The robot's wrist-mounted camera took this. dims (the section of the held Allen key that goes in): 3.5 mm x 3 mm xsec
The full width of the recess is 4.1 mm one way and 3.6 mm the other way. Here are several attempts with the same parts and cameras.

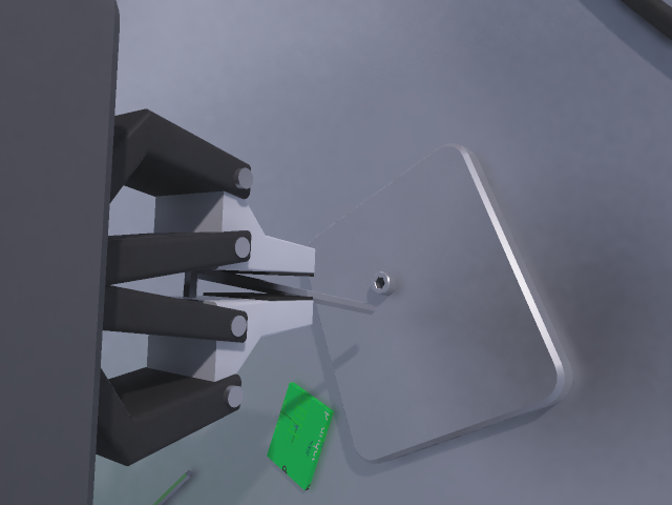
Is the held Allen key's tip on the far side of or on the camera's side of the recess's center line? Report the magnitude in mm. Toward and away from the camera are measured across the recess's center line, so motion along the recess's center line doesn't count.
5.0 mm to the camera's side
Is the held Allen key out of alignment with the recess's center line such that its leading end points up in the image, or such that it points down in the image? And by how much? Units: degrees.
5° down
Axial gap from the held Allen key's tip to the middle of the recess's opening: 8.5 mm

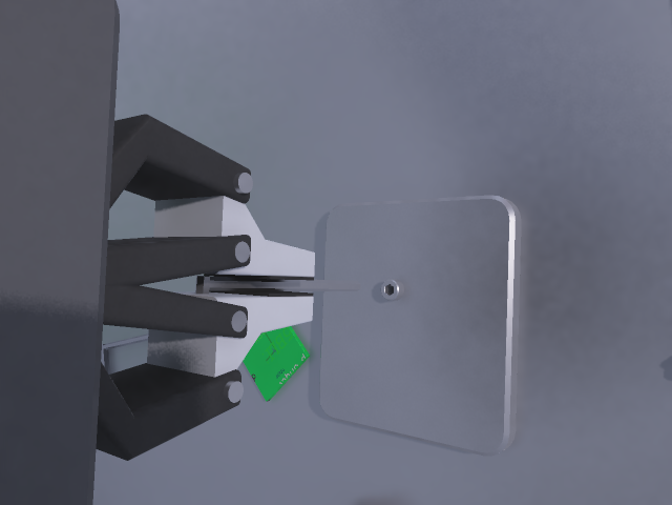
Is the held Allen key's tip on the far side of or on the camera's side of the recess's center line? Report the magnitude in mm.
2.3 mm to the camera's side
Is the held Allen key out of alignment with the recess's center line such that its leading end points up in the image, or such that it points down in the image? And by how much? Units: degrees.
0°
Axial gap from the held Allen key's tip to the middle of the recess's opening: 23.3 mm
